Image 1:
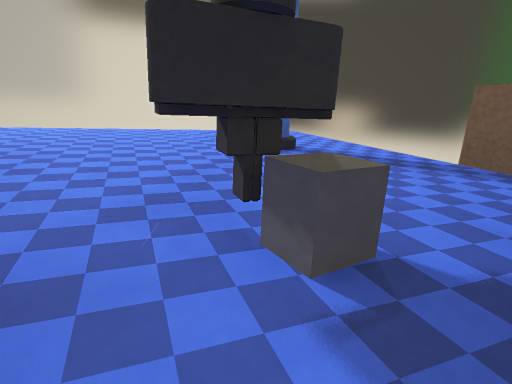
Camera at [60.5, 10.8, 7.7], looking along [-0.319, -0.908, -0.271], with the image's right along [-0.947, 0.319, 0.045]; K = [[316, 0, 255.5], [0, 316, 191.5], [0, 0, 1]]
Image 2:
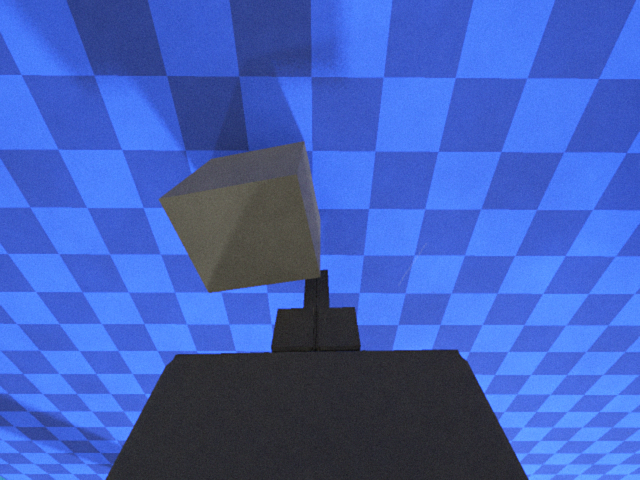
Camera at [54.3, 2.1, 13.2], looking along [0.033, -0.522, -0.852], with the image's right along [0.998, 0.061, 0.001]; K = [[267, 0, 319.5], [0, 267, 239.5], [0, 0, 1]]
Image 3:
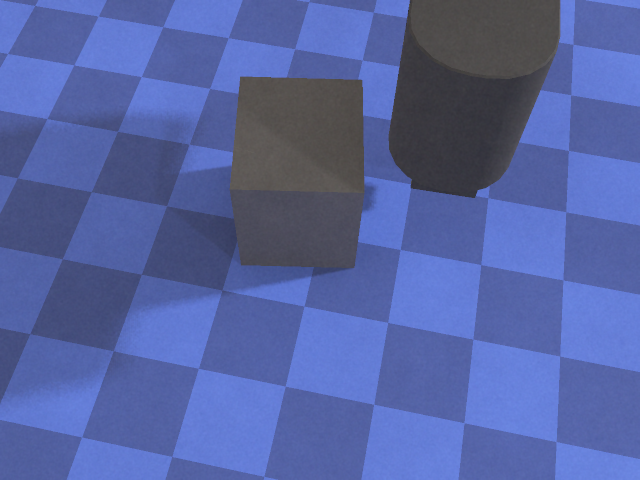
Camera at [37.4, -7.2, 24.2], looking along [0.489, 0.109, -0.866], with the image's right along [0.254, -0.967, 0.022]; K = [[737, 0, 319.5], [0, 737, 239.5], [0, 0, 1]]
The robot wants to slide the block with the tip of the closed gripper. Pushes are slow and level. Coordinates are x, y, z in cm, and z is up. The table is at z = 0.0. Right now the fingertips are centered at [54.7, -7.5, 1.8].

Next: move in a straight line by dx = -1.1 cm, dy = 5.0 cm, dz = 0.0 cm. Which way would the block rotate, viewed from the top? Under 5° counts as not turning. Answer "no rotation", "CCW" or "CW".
CCW
